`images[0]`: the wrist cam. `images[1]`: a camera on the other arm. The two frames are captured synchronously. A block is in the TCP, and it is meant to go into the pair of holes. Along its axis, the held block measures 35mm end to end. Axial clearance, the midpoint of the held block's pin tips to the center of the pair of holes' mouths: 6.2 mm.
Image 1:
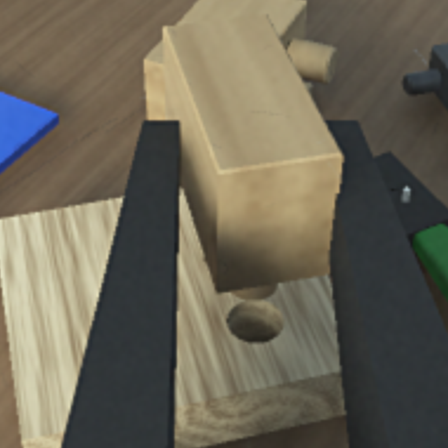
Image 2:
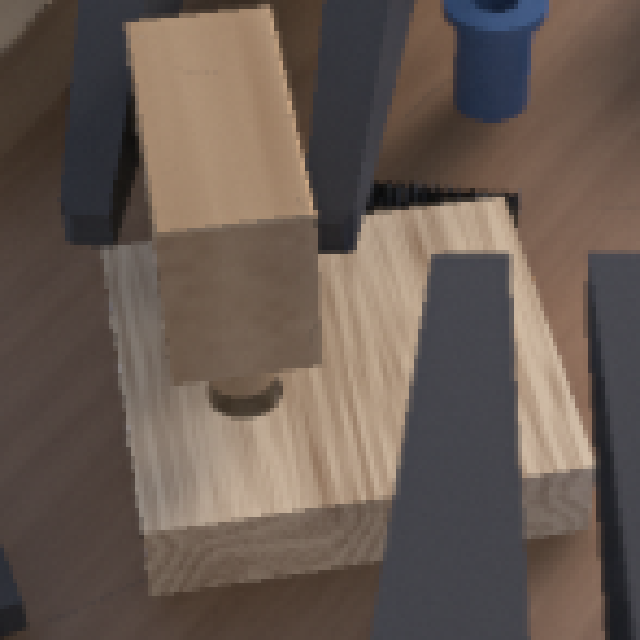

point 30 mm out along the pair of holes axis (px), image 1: (244, 155)
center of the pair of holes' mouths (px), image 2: (236, 345)
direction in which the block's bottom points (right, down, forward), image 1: [0.00, 0.77, 0.64]
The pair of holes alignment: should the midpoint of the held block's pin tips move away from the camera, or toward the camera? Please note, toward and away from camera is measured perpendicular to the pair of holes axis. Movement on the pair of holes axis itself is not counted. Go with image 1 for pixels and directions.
toward
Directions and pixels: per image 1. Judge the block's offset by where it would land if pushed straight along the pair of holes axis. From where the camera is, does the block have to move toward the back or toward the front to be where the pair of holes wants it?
front
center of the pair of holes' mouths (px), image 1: (242, 287)
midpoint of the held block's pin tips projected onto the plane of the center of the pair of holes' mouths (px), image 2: (237, 361)
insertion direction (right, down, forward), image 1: [0.02, 0.77, 0.64]
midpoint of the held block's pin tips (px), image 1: (239, 250)
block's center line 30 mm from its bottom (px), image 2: (218, 149)
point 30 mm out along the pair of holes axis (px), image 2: (224, 172)
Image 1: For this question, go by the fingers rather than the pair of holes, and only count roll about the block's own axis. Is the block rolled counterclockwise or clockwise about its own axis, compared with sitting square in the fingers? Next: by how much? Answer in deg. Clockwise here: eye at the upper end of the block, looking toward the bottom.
counterclockwise, 13 degrees
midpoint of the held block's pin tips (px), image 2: (234, 328)
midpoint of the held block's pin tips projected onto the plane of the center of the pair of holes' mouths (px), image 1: (239, 275)
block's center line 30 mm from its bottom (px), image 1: (244, 112)
